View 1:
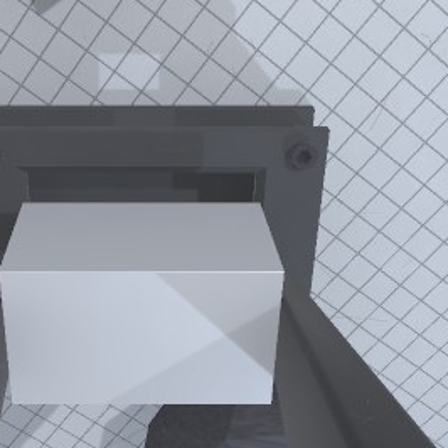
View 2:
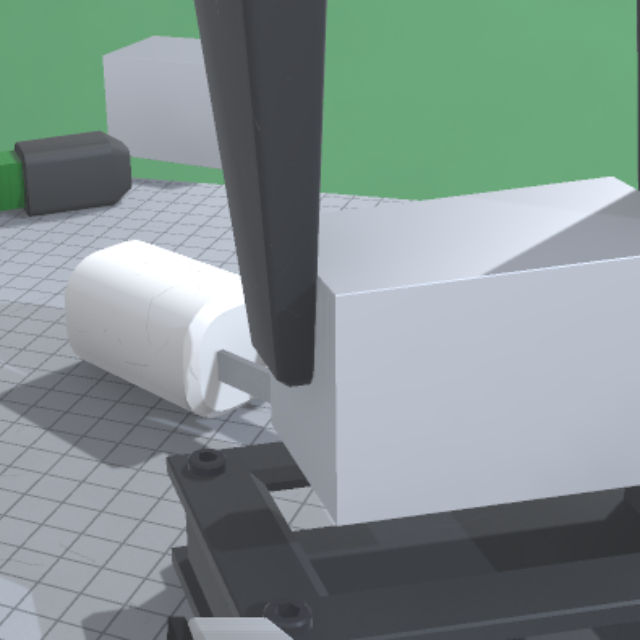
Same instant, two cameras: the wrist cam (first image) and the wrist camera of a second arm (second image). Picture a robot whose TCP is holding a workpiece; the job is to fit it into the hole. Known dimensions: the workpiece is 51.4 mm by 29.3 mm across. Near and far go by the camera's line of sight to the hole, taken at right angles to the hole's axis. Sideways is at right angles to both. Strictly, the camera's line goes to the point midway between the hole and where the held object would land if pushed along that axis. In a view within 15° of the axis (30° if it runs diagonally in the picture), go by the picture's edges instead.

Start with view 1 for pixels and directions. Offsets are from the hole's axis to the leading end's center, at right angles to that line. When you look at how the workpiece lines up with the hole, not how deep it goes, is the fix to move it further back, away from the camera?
No
